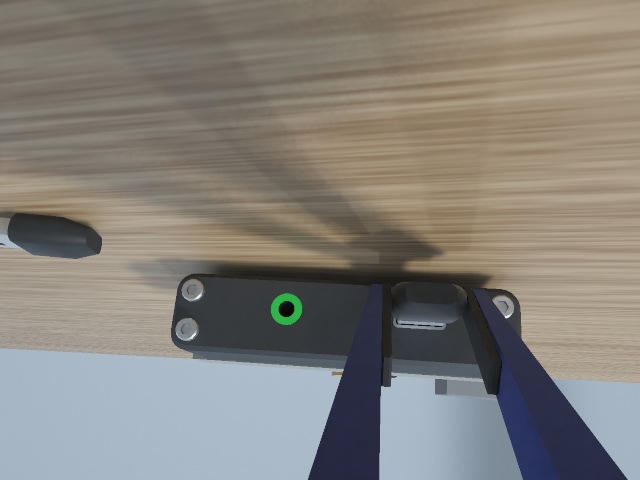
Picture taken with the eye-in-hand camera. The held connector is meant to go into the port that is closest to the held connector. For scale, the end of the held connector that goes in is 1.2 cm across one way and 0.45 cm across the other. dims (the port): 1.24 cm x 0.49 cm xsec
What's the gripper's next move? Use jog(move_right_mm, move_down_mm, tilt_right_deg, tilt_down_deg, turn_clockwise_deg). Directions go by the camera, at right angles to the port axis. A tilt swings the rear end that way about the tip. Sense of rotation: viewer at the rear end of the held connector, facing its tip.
jog(-0.1, -0.1, 0, 0, 0)
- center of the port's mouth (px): (419, 316)
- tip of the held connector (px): (420, 316)
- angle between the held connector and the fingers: 34°
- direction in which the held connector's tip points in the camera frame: [0.09, 0.31, 0.95]
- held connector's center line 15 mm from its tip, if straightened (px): (425, 305)
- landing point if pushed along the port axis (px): (420, 317)
